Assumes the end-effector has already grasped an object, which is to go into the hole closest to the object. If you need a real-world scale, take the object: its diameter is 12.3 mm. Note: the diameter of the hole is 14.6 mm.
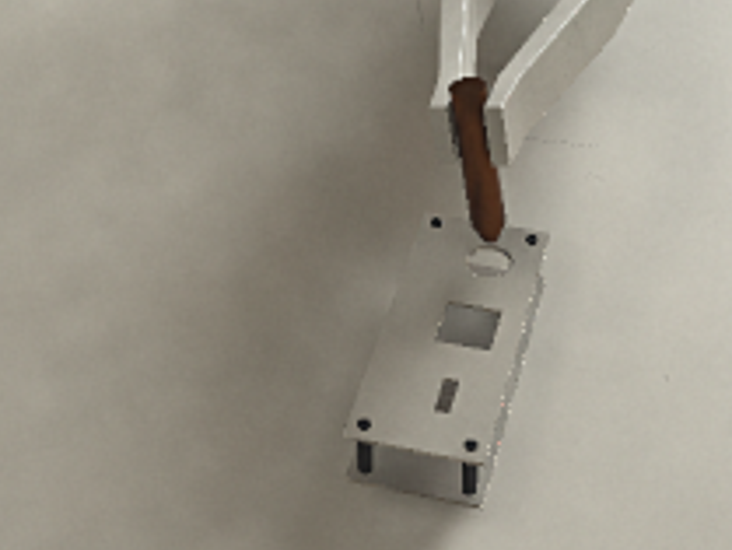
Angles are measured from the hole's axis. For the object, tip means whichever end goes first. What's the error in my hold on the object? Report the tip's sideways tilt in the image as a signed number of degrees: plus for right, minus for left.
9.6°
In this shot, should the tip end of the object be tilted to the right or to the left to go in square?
It should be tilted to the left.
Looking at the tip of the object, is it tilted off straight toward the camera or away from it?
Toward
